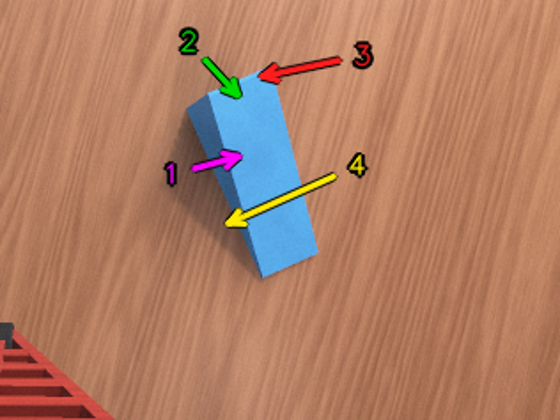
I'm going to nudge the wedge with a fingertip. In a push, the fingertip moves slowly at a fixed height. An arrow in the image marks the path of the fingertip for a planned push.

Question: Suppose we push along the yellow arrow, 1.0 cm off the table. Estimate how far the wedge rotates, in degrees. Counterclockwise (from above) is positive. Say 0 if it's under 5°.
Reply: -46
